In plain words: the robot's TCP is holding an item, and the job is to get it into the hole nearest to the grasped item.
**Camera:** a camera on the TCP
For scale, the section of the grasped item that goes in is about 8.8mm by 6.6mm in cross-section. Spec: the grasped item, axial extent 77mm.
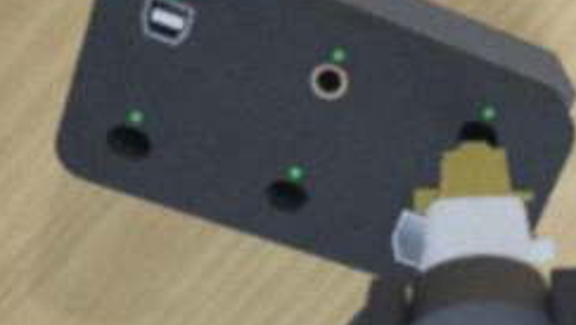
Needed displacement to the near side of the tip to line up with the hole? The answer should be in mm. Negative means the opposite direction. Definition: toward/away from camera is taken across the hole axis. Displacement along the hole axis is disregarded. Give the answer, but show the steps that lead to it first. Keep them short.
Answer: Tip at [474, 152], hole at [478, 137]
Gap along the axis ≈ 4.1 mm
Pushed straight in, it lands at [473, 146]
Its miss has a component of 9.0 px to the far side
Scale that way ≈ 3.93 px/mm
Offset = 9.0 / 3.93 = 2.3 mm
Answer: 2.3
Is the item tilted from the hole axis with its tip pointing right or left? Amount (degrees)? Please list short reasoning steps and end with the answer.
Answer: Tip at [474, 152]
50 mm back along its center line: [477, 250]
If it were straight, that would be at [477, 250]
The difference has a component of 0.0 px left
At about 5.79 px/mm, that's 0.0 / 5.79 = 0.0 mm
Its back end leans asin(0.0 / 50) = 0° that way
Answer: 0 degrees
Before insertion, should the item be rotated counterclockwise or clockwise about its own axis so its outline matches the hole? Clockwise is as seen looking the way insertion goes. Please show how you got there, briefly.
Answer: Across its tip, its midline runs from [459, 153] to [488, 151]
Matched to the hole, that would run from [460, 147] to [487, 157]
So it's rolled about 24° counterclockwise
Answer: clockwise
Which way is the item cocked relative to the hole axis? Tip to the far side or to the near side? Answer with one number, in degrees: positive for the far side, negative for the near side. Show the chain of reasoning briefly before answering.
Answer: Tip at [474, 152]
50 mm back along its center line: [477, 250]
If it were straight, that would be at [477, 250]
The difference has a component of 0.0 px to the far side
At about 5.22 px/mm, that's 0.0 / 5.22 = 0.0 mm
Its back end leans asin(0.0 / 50) = 0° that way
Answer: 0
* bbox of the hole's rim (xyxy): [457, 120, 498, 154]
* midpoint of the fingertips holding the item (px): [479, 309]
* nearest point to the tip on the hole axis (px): [478, 143]
